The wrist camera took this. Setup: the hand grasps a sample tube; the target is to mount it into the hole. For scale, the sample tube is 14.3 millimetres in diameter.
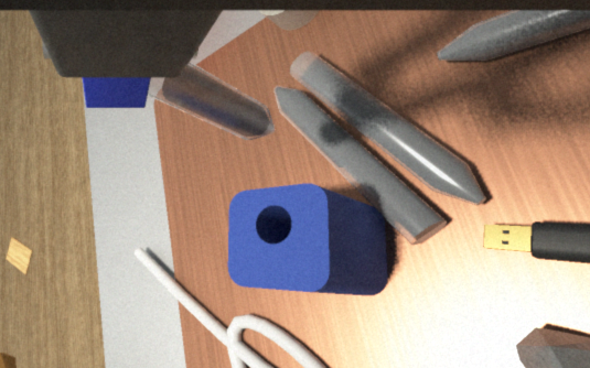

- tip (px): (270, 130)
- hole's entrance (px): (273, 224)
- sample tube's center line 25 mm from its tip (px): (233, 111)
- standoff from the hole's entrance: 5.8 mm
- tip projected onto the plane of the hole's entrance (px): (278, 134)
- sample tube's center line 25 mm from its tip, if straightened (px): (231, 112)

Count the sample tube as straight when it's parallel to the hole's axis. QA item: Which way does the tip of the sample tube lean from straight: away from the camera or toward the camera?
The tip leans 1.5° away from the camera.

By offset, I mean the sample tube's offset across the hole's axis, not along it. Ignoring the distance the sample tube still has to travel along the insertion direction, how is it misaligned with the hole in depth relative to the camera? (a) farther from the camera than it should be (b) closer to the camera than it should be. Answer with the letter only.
a

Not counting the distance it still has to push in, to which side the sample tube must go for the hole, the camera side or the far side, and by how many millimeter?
To the camera side, 12.9 mm.

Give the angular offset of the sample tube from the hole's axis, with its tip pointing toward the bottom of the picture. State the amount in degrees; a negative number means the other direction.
0.8

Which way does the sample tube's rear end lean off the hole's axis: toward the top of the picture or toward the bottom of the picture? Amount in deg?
up, 0.8°
